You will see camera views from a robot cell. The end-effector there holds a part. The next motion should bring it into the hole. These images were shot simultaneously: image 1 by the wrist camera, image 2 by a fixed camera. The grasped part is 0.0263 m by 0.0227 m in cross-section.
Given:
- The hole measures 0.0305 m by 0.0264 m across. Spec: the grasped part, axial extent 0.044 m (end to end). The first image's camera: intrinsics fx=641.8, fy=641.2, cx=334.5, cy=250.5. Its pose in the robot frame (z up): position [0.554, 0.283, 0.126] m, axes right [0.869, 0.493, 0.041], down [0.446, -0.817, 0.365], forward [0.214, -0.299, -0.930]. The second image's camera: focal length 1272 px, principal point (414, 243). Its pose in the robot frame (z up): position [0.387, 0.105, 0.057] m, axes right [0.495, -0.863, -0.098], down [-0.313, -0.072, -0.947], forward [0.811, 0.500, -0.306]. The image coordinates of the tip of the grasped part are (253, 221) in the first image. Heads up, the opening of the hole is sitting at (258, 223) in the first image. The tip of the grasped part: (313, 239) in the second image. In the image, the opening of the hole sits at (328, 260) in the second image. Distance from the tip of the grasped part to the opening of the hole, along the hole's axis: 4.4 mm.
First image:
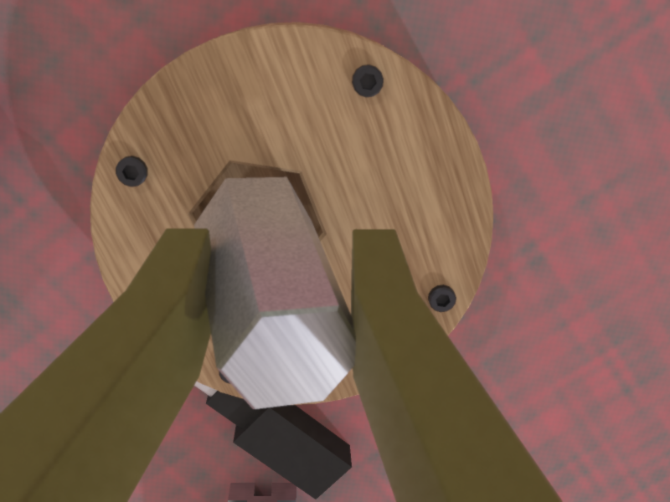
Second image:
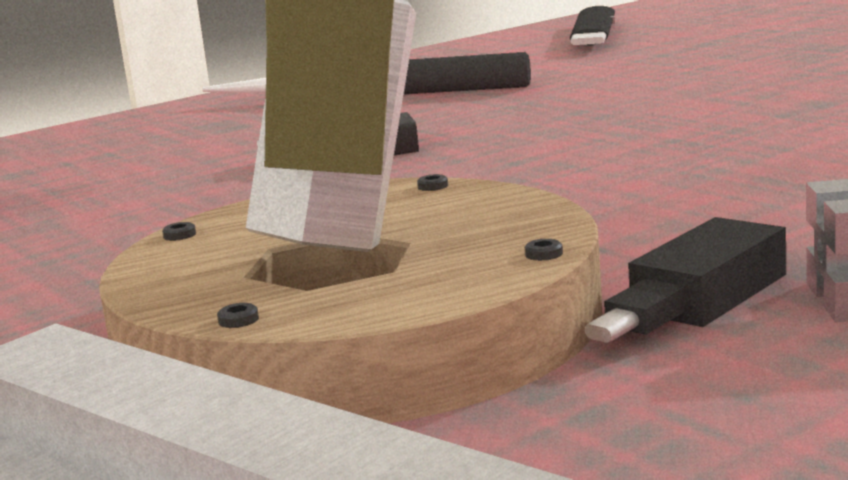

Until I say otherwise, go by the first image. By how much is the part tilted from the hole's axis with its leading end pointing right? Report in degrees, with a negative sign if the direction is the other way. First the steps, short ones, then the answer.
Leading end at (253, 221)
30 mm back along its center line: (278, 307)
If it were straight, that would be at (240, 274)
The difference has a component of 44.9 px right
At about 5.46 px/mm, that's 44.9 / 5.46 = 8.2 mm
Its tail end leans asin(8.2 / 30) = 16° that way, so its leading end points left
Answer: -16
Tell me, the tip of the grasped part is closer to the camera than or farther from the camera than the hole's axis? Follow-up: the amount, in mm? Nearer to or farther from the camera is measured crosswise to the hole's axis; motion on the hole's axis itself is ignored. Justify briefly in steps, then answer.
The first image: leading end at (253, 221), hole at (258, 223)
The second image: leading end at (313, 239), hole at (328, 260)
Let g be the gap along the axis, d the offset away from the first image's camera, and s the offset to the right in the first image
s ≈ -1.1 mm
In the first image it looks -0.4 mm out along the axis: 0.33 g + 0.94 d + 0.01 s = -0.4
In the second image it looks 4.1 mm out along the axis: 0.95 g - 0.11 d + 0.29 s = 4.1
Solving: g = 4.4 mm, d = -2.0 mm
Answer: 2.0 mm closer
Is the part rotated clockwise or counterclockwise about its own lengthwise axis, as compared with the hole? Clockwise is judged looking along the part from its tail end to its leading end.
counterclockwise
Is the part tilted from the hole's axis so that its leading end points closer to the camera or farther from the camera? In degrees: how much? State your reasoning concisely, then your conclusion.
Leading end at (253, 221)
30 mm back along its center line: (278, 307)
If it were straight, that would be at (240, 274)
The difference has a component of 28.3 px farther from the camera
At about 4.93 px/mm, that's 28.3 / 4.93 = 5.7 mm
Its tail end leans asin(5.7 / 30) = 11° that way, so its leading end points closer to the camera
Answer: 11° closer
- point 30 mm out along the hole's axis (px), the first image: (246, 275)
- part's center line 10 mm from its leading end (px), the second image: (322, 185)
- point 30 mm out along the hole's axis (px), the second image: (308, 99)
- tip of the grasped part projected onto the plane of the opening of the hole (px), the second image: (316, 262)
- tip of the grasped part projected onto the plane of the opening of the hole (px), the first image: (255, 214)
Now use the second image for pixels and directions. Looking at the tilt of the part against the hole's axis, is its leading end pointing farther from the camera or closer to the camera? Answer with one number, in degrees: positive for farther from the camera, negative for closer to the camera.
-11
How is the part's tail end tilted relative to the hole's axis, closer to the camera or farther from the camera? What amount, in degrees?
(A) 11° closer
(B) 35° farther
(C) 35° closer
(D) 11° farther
D
